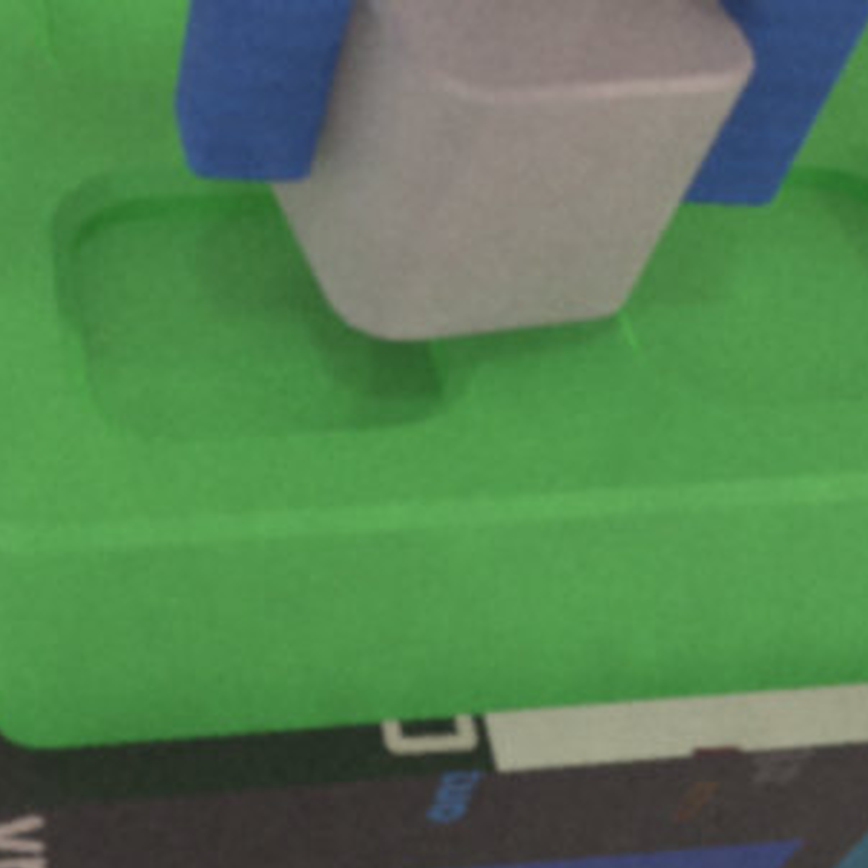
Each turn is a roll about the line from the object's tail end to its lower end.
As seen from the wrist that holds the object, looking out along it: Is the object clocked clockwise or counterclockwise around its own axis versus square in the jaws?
counterclockwise

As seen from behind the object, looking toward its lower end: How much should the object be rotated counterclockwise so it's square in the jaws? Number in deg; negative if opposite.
-11
